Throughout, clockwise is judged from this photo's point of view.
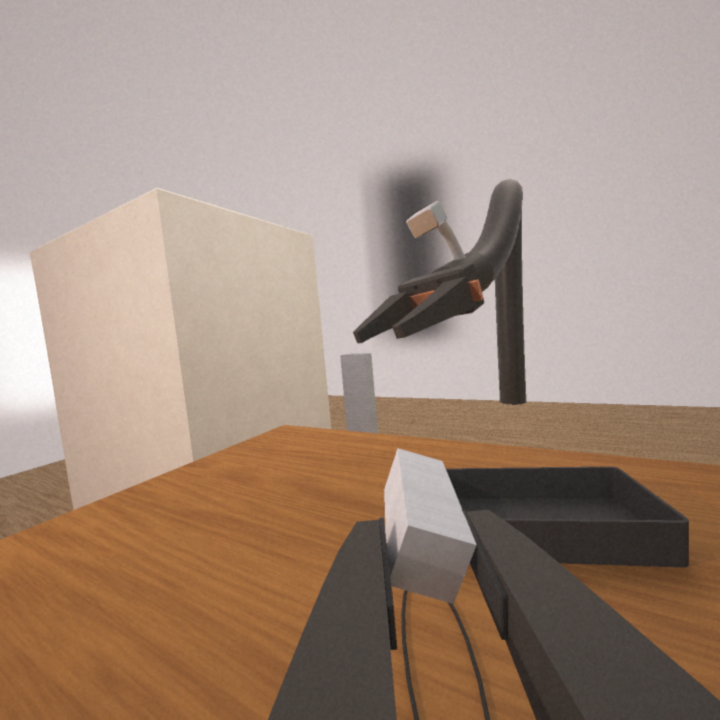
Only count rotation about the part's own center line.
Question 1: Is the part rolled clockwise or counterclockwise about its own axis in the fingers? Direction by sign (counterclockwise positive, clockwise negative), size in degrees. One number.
-21
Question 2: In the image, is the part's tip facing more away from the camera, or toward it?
away
